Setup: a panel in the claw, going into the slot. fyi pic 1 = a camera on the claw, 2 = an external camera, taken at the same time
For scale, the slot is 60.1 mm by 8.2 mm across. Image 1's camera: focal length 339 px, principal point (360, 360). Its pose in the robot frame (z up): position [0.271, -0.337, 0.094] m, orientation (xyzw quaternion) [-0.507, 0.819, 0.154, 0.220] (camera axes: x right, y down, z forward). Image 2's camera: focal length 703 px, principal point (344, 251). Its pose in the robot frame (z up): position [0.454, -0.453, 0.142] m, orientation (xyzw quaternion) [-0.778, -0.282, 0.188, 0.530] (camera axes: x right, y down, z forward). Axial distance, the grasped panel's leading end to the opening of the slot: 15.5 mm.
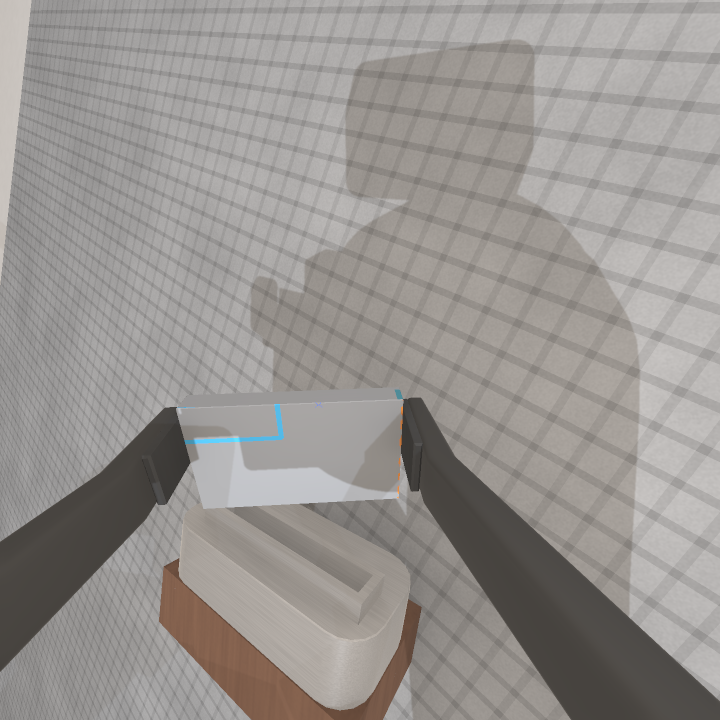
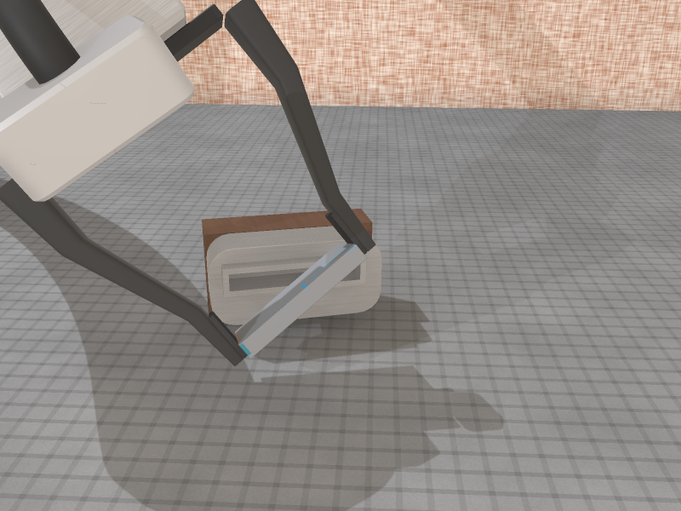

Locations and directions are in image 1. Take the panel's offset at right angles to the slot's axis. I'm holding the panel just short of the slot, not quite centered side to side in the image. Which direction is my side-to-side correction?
Leftward.
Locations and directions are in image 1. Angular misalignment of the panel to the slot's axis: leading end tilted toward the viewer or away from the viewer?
away
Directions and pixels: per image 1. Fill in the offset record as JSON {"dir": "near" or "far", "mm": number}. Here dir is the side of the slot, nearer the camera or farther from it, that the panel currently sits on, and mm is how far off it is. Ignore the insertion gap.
{"dir": "near", "mm": 2.3}
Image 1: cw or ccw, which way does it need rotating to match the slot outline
cw
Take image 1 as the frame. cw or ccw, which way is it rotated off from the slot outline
ccw
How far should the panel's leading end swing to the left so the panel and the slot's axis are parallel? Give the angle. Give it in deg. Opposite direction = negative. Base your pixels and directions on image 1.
10.7
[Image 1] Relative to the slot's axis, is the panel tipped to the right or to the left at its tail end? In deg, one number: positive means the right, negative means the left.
-10.7
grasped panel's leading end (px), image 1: (303, 495)
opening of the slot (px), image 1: (287, 535)
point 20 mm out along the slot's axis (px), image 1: (294, 477)
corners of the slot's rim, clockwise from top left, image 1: (217, 502), (236, 494), (373, 575), (358, 592)
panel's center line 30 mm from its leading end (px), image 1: (294, 414)
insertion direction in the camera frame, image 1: [-0.15, 0.98, 0.12]
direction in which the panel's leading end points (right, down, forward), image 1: [0.01, 0.91, 0.41]
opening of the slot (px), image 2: (296, 277)
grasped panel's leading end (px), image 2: (292, 292)
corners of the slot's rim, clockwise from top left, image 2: (228, 274), (360, 263), (360, 279), (229, 291)
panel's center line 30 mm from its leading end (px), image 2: (302, 299)
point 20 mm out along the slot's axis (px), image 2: (303, 295)
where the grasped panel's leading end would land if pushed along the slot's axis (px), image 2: (287, 278)
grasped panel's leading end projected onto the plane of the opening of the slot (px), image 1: (297, 540)
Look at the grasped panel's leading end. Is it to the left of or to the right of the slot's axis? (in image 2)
left
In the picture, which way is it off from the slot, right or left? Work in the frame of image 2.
left
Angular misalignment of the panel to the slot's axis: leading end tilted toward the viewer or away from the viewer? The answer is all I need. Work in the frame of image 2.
away
